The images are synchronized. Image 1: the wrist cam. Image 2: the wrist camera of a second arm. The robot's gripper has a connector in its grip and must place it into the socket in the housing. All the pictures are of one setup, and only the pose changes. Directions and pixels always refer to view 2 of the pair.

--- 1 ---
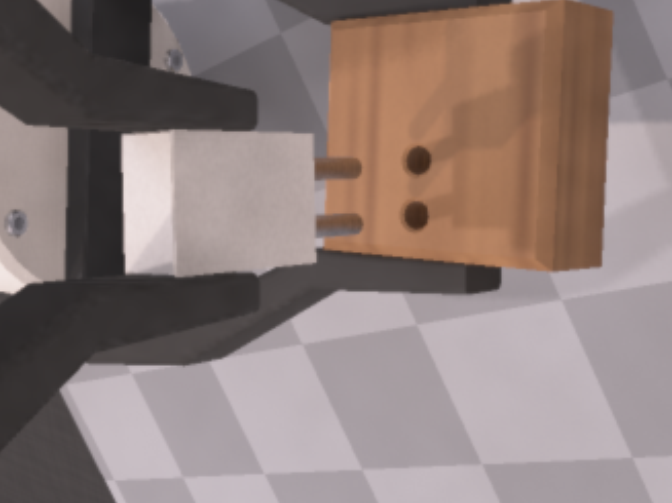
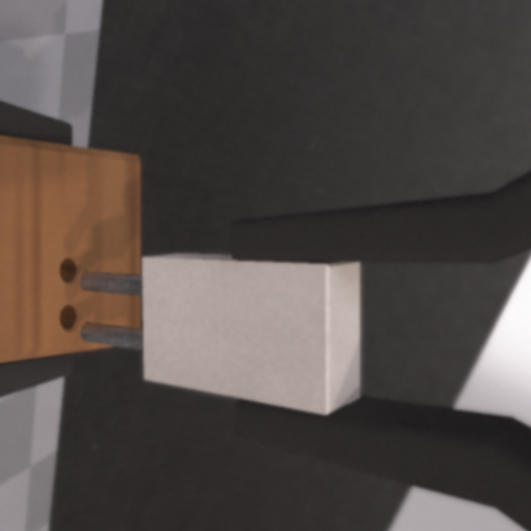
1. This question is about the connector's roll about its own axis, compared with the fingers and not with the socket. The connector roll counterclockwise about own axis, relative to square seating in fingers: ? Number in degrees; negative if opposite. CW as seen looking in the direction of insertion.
0
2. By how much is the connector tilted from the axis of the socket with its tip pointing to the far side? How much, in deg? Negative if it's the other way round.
-1
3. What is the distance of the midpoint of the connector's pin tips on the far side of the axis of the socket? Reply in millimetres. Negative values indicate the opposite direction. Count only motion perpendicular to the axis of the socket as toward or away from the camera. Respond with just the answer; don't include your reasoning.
-4.6
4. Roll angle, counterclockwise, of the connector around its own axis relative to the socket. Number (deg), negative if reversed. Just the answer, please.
3
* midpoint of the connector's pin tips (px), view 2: x=86, y=306
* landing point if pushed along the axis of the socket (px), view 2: x=50, y=303

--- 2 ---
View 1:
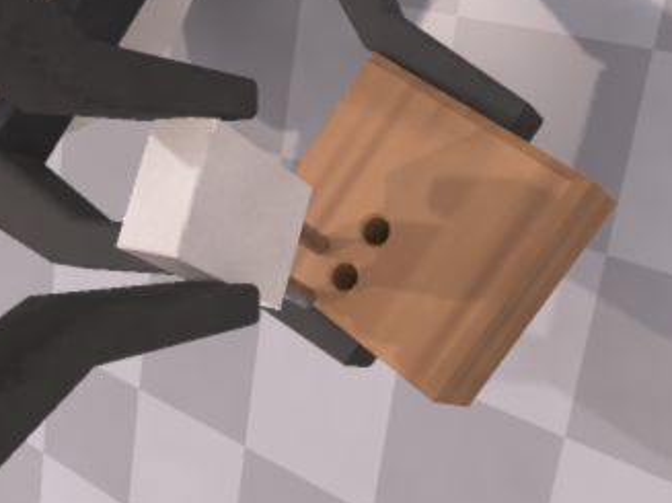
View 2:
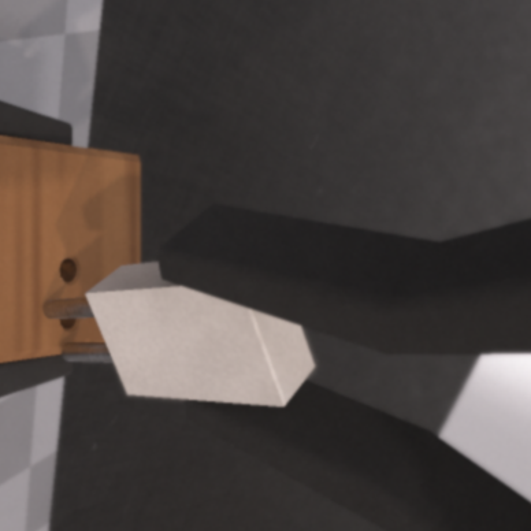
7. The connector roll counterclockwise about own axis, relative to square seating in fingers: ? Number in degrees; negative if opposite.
-8
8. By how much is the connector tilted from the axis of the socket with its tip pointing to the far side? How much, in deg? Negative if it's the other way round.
3
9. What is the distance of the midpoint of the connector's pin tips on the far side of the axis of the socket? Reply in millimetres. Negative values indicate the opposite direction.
-3.1
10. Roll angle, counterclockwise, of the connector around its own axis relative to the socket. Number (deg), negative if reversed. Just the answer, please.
25
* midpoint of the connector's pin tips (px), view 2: x=59, y=330
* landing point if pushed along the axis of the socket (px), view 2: x=54, y=329

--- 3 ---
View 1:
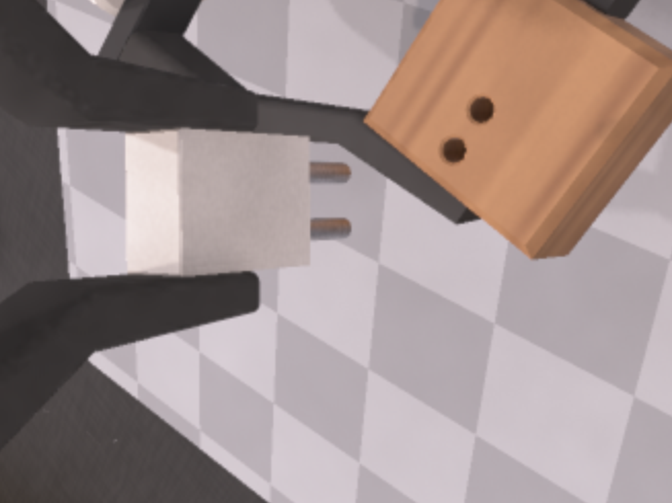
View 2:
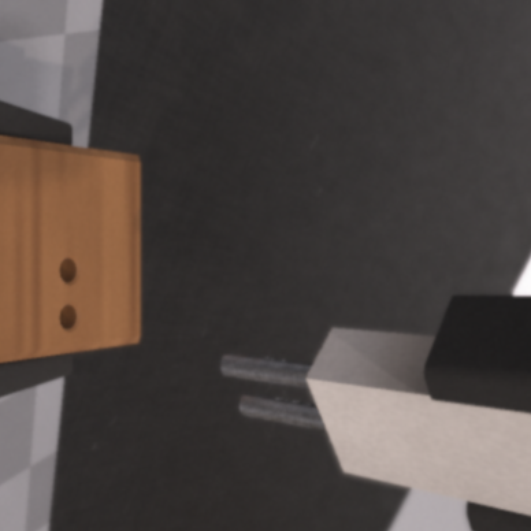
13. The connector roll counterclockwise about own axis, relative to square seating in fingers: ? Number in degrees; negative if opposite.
0
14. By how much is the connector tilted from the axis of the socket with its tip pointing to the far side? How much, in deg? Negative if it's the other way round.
0
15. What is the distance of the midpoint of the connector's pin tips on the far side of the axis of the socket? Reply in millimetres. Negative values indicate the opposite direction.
5.0
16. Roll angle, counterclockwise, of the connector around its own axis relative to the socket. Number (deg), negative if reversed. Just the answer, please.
38
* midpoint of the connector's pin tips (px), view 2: x=236, y=384
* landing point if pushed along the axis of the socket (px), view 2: x=83, y=360

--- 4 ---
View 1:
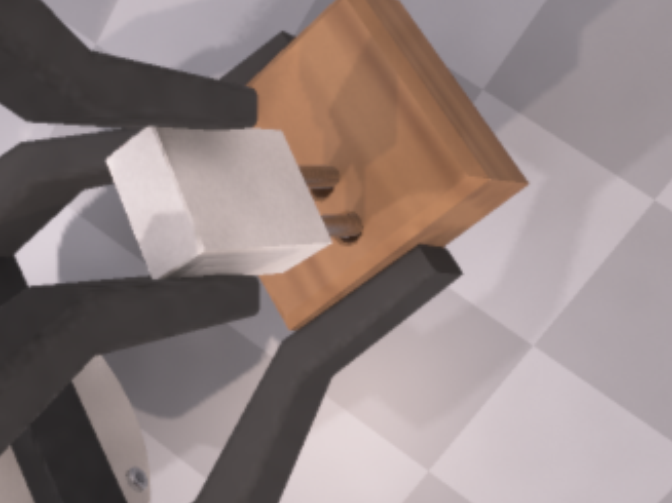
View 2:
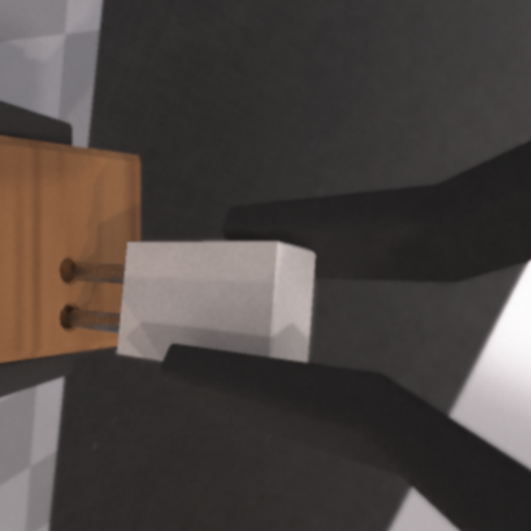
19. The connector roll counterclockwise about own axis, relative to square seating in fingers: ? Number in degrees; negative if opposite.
28
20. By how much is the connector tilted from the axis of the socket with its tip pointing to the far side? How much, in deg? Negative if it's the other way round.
4
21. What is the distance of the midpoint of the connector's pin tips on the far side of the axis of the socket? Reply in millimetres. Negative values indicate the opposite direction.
1.7
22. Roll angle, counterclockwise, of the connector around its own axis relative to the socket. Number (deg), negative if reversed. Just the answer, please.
-8
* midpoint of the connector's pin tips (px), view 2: x=78, y=295
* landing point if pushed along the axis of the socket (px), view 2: x=77, y=295

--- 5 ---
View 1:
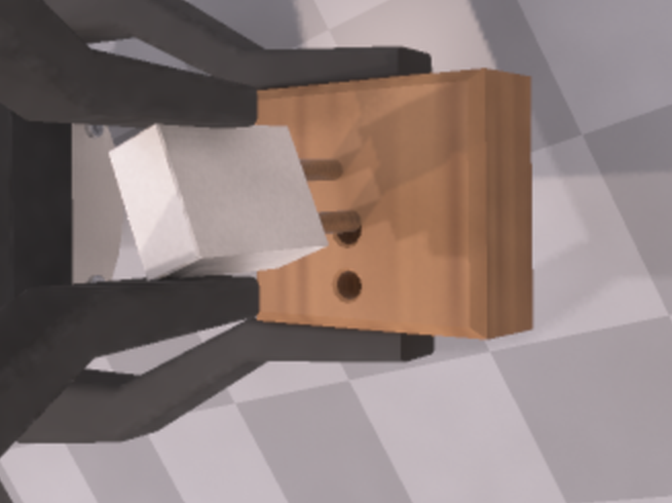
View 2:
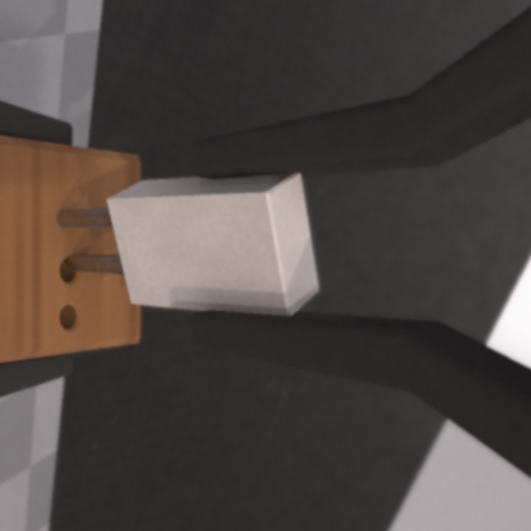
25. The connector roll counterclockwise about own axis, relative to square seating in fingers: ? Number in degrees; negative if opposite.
21
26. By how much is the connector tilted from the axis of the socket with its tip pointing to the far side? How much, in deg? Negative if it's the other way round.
0
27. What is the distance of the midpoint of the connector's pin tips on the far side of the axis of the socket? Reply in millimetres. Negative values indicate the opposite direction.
-0.8
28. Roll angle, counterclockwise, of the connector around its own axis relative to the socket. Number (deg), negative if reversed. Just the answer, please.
21
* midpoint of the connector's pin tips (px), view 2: x=69, y=240
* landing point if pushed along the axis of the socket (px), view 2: x=68, y=240
